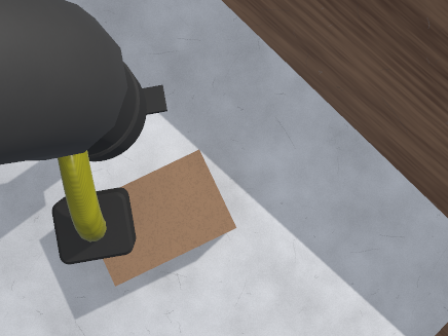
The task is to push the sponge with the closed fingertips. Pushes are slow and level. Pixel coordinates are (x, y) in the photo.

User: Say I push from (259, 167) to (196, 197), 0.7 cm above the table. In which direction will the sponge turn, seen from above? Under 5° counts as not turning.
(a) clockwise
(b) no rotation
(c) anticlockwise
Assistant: b
